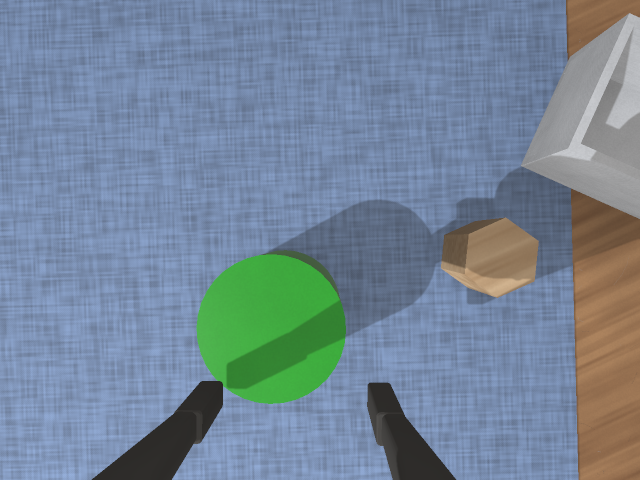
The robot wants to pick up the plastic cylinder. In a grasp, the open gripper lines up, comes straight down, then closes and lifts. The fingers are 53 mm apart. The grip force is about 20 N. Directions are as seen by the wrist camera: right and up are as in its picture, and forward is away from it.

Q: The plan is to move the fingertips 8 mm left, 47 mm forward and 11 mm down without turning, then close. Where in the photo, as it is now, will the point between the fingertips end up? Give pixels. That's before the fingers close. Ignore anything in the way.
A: (285, 379)

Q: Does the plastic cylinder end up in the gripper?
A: No.

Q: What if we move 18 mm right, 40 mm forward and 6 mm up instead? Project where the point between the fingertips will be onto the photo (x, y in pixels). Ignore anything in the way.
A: (338, 349)

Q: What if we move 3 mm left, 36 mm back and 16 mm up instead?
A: (276, 390)

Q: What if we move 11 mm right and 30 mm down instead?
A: (325, 478)
